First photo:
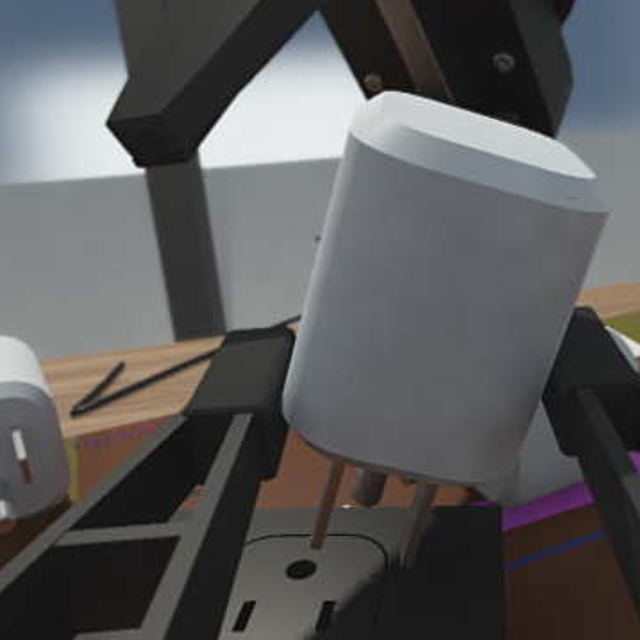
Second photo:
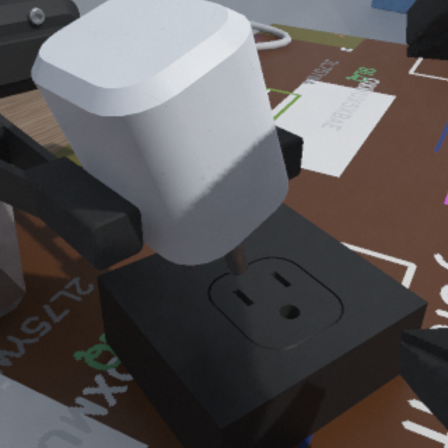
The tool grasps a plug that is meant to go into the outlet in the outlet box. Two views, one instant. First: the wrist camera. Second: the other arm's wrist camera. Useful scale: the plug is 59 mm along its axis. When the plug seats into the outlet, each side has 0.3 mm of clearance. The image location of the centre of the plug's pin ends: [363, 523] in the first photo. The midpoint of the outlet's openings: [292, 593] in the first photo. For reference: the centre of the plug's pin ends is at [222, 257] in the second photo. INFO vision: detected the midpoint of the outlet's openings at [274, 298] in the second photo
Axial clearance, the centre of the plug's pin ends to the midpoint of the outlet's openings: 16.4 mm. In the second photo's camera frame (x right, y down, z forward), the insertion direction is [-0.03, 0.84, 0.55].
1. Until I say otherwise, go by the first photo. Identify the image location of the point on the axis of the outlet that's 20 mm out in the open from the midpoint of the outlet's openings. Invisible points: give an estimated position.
[277, 485]
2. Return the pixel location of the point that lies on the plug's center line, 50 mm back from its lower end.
[461, 202]
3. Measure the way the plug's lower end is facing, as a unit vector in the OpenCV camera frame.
[-0.29, 0.90, 0.33]
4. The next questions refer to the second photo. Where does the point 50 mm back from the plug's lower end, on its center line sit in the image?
[149, 79]
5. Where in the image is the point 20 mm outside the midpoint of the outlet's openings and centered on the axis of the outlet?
[280, 236]
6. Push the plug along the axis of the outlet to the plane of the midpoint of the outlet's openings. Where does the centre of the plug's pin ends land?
[221, 309]
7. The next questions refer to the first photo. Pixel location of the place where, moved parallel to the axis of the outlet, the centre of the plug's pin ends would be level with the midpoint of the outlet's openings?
[372, 613]
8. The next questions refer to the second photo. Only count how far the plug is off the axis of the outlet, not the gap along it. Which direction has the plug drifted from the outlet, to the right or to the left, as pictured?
It has drifted to the left.
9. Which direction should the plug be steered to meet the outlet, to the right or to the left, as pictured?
It should be steered to the right.
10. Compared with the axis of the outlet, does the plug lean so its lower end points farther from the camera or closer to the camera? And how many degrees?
Farther, 12.7°
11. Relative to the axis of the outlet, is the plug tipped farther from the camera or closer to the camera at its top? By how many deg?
Closer, 12.7°
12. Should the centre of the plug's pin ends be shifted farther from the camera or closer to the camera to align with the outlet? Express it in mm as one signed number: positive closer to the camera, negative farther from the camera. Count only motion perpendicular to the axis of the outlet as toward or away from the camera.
-4.9
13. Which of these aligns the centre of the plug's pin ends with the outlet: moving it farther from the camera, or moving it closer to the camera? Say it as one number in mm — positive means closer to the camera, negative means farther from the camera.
-4.9
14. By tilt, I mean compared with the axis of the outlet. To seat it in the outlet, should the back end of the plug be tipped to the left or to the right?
right
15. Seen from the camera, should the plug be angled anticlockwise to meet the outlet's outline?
No
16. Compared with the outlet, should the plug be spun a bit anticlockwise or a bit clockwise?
clockwise
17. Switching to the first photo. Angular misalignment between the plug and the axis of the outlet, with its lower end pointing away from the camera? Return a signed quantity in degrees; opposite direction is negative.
5.1
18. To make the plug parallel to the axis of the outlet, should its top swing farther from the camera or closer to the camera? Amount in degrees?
Farther, 5.1°
